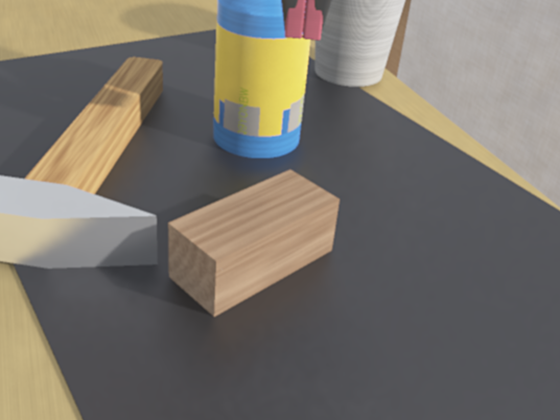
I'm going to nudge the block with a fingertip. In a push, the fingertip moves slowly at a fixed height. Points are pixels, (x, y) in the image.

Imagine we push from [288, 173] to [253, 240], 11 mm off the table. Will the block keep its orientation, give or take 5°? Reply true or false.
false
